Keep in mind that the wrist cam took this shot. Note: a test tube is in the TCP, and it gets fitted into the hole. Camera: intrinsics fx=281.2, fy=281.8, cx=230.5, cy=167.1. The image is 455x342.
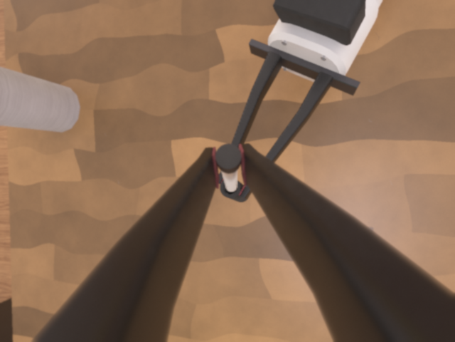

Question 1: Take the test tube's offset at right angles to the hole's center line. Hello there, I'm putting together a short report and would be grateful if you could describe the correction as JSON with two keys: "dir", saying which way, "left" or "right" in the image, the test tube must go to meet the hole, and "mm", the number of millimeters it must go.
{"dir": "left", "mm": 2.1}
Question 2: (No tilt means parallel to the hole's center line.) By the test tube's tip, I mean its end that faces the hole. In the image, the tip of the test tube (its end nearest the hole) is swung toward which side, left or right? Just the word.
left
